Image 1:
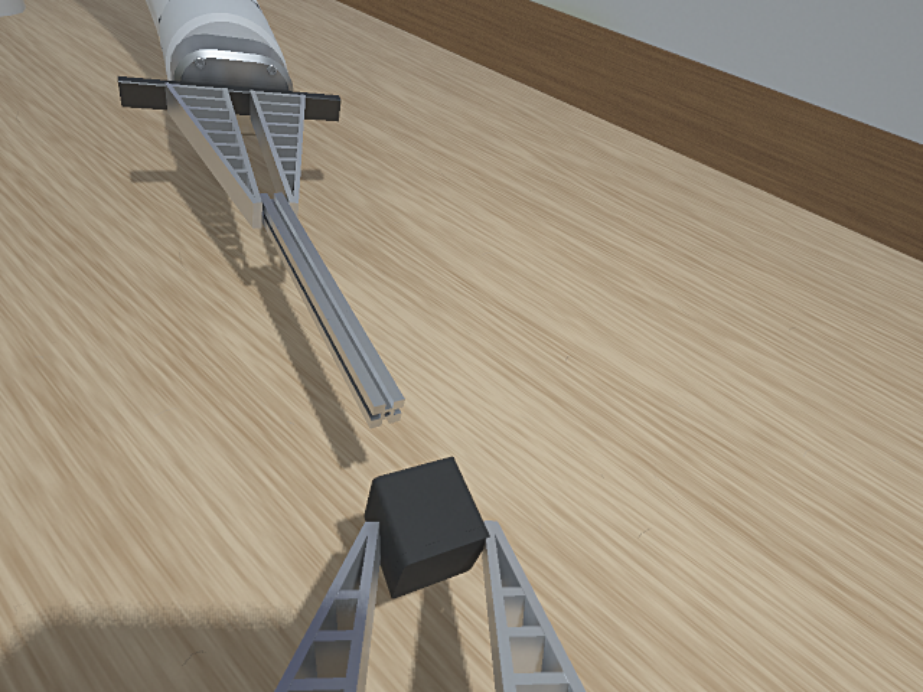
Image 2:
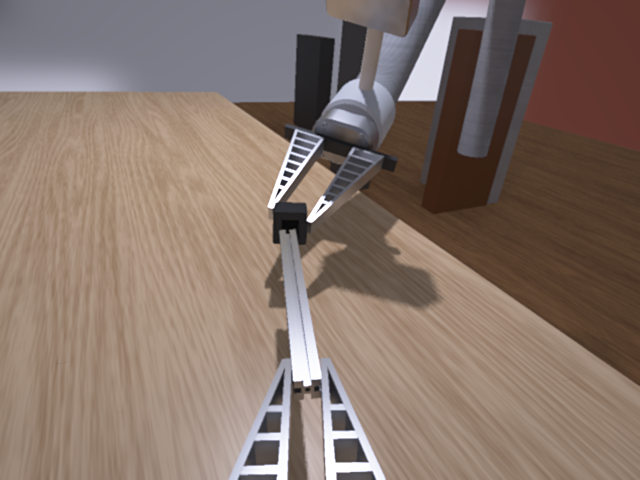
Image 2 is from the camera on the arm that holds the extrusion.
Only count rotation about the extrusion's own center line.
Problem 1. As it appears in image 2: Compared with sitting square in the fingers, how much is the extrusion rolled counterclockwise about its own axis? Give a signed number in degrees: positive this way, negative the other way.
0

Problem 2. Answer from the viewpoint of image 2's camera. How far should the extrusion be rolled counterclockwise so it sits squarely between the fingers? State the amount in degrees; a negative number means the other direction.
0

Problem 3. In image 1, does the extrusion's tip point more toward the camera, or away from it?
toward
